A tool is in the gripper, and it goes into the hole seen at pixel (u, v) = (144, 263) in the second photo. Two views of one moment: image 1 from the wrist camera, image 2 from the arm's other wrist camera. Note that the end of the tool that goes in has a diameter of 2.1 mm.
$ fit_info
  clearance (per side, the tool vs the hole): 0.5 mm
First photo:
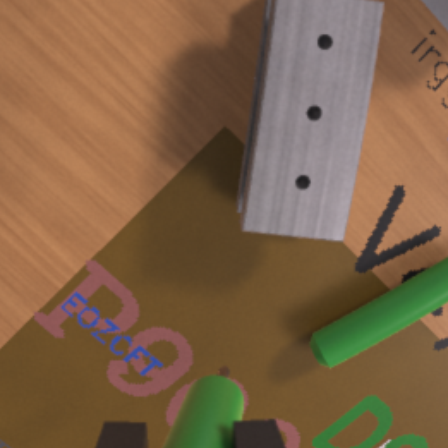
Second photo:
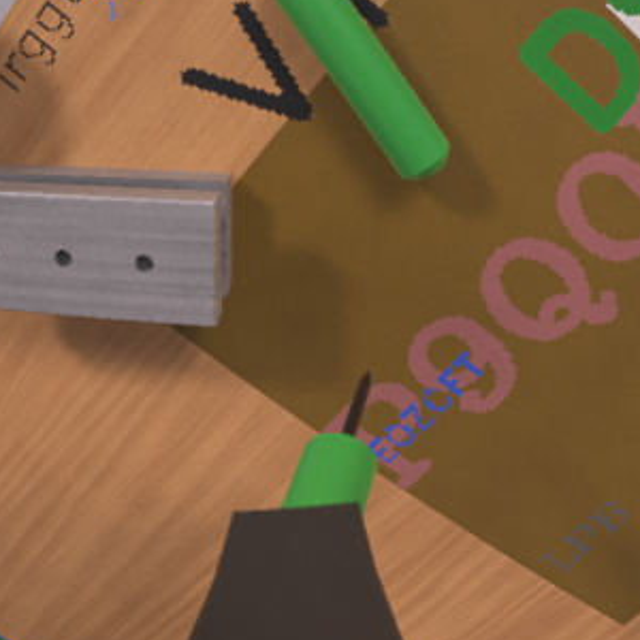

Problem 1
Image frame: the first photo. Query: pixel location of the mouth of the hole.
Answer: [302, 182]

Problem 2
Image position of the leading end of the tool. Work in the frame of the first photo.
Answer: [225, 366]

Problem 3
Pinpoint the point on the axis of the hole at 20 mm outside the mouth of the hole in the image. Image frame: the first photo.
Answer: [322, 213]

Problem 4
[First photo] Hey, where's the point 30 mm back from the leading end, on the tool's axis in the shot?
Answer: [207, 426]

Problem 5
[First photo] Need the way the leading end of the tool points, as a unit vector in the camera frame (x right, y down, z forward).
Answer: [0.16, 0.04, 0.99]

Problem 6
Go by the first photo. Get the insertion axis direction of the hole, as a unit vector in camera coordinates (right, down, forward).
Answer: [0.02, -0.20, 0.98]

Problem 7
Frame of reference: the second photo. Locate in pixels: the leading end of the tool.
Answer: [369, 370]

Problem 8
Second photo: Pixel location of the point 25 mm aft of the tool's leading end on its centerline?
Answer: [330, 488]

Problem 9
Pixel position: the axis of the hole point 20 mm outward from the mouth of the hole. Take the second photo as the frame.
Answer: [110, 314]

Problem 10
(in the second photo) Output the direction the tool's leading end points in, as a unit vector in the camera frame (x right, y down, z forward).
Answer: [0.27, -0.41, 0.87]

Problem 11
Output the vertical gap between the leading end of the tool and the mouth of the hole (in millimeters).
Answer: 12 mm

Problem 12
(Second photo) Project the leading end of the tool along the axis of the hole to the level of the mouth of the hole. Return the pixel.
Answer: [366, 336]

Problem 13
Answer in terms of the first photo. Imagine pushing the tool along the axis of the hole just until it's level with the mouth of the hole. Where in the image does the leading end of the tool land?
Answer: [223, 337]

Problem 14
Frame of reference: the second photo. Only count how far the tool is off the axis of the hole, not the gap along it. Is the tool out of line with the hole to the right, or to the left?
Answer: right

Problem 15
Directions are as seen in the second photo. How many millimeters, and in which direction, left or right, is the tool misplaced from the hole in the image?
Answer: 38 mm, right

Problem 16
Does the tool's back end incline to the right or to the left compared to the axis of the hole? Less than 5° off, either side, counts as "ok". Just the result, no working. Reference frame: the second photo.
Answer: left

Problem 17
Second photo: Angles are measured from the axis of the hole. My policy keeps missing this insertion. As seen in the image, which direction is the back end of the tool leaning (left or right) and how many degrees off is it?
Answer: Left, 10 degrees

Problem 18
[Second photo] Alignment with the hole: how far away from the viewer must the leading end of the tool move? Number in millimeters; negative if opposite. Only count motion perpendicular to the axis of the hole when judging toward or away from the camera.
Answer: -3

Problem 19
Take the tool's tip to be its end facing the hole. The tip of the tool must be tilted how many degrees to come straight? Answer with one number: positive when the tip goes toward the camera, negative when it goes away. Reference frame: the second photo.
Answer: -12°

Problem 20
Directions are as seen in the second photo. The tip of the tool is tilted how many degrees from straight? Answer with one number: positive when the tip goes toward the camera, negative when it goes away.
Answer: +12°
